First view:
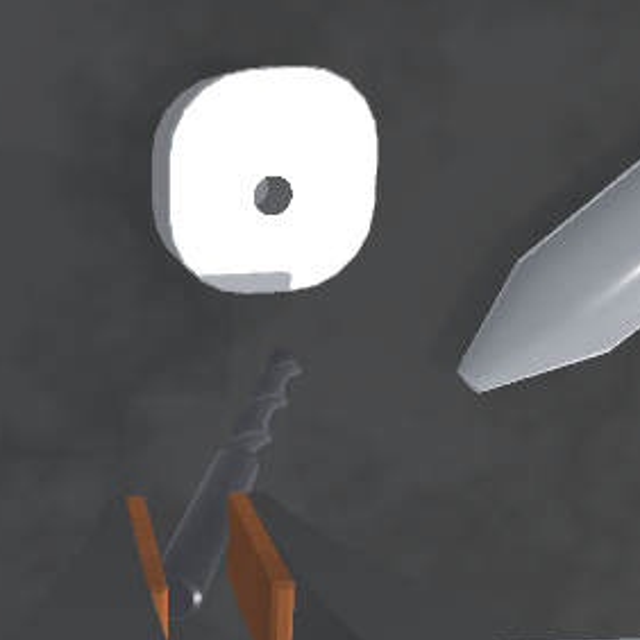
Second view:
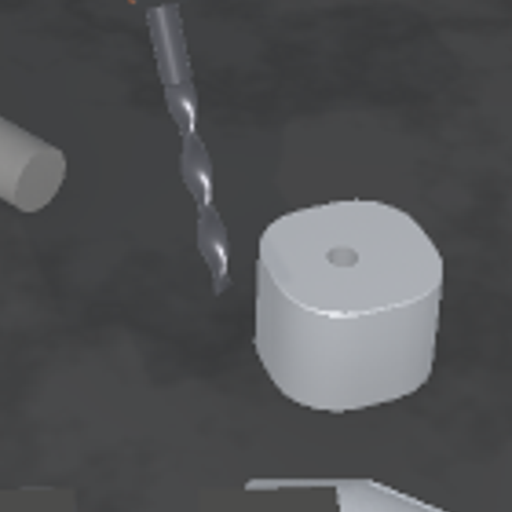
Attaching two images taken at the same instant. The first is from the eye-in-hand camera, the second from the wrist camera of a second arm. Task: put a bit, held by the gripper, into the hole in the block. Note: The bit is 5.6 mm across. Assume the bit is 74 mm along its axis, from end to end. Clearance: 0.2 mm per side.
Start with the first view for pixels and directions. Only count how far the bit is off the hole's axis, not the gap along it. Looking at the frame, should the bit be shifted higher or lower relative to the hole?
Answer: Higher
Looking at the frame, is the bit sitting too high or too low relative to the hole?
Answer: Too low
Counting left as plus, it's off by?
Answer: -3.9 mm
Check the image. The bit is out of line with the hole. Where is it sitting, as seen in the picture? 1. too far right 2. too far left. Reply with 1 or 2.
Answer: 1
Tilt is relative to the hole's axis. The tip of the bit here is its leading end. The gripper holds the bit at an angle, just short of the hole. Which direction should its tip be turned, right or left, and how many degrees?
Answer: Left, 20 degrees
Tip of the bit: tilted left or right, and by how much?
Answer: Right by 20°
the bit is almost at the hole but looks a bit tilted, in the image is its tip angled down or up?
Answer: its tip is angled up.
